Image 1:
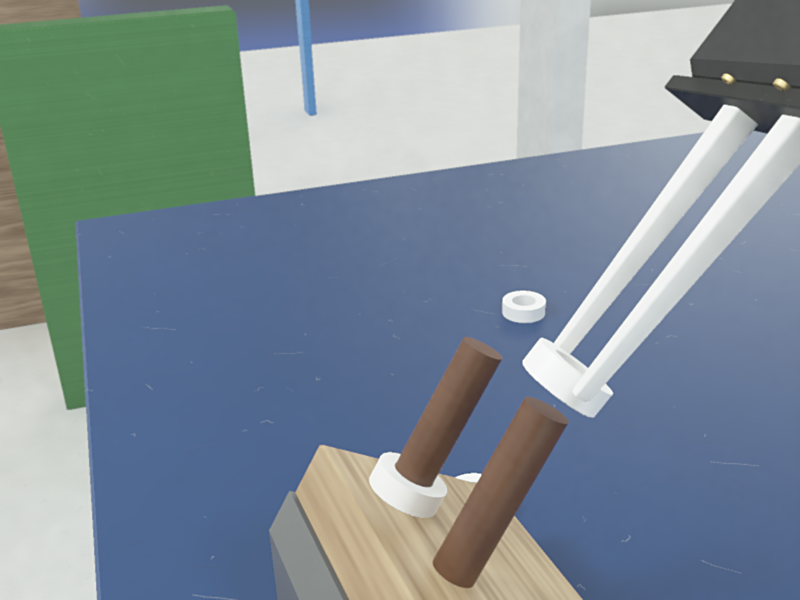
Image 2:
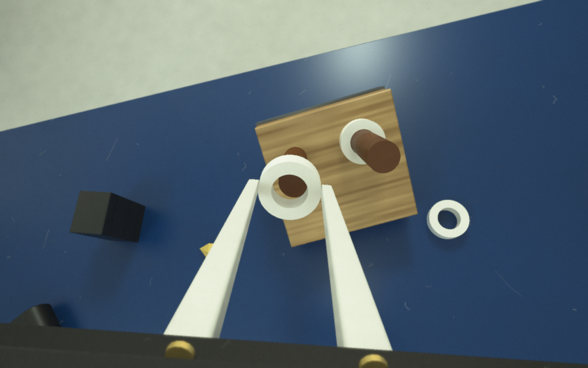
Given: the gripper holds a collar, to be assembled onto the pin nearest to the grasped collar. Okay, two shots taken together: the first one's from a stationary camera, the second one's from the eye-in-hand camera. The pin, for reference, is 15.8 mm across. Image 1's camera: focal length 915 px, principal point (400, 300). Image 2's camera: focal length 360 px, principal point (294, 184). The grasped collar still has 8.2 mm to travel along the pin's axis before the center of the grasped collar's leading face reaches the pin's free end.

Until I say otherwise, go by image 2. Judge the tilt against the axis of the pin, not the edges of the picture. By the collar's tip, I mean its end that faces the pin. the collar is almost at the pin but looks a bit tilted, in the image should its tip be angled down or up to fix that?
its tip should be angled down.
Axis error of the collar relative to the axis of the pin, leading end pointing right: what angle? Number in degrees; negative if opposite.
0.6
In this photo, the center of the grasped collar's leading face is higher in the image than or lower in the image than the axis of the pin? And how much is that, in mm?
1 mm higher
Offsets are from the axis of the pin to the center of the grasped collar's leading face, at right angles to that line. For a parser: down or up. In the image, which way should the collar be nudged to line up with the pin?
down
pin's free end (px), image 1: (546, 410)
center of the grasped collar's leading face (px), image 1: (557, 389)
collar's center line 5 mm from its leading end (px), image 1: (567, 376)
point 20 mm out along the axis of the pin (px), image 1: (577, 356)
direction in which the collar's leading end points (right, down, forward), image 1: [-0.58, 0.79, 0.18]
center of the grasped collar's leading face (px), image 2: (290, 183)
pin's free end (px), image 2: (294, 181)
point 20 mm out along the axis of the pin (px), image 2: (294, 192)
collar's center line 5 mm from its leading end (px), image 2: (289, 187)
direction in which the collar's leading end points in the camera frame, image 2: [0.02, -0.39, 0.92]
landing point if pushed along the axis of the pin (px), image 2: (290, 179)
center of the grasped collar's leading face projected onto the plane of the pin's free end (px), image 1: (545, 411)
